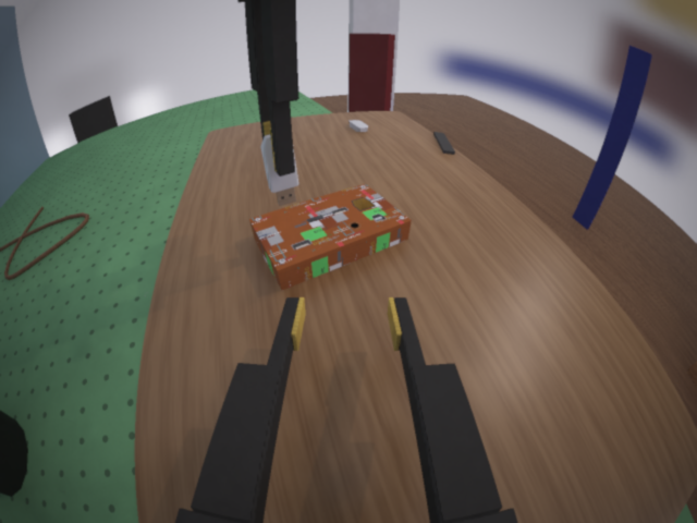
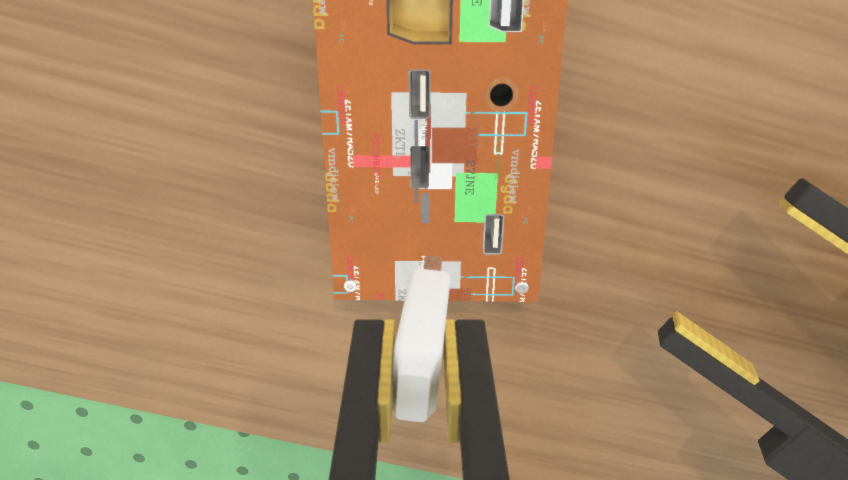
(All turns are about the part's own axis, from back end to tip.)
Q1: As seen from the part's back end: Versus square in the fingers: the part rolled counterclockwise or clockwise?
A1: clockwise
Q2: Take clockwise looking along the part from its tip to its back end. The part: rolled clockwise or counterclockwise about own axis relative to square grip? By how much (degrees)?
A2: 4 deg counterclockwise
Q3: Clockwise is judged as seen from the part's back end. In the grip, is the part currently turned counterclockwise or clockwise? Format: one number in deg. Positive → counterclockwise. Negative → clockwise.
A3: -4
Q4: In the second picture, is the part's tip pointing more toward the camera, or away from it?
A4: away
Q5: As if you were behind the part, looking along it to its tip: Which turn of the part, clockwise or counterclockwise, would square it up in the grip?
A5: counterclockwise
